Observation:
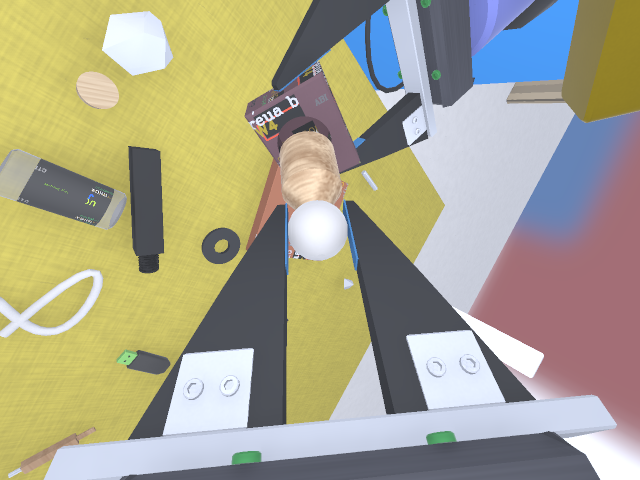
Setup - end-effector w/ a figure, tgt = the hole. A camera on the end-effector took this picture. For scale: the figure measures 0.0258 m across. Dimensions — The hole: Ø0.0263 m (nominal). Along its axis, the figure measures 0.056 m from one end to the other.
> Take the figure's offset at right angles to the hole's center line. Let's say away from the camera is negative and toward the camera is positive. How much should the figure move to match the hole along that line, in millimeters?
+2.2 mm
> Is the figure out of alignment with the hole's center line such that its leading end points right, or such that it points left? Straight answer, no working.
Left
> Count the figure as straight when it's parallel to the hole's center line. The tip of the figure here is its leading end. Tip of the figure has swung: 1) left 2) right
1
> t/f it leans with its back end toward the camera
false
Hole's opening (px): [304, 143]
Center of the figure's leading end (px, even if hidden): [307, 154]
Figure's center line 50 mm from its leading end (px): [319, 243]
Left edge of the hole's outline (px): [277, 146]
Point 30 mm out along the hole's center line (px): [307, 180]
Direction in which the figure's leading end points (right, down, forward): [-0.12, -0.83, 0.54]
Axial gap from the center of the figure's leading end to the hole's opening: 6.3 mm
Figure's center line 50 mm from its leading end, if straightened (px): [313, 229]
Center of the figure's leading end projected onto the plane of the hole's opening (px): [306, 148]
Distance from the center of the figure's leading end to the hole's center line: 2.3 mm
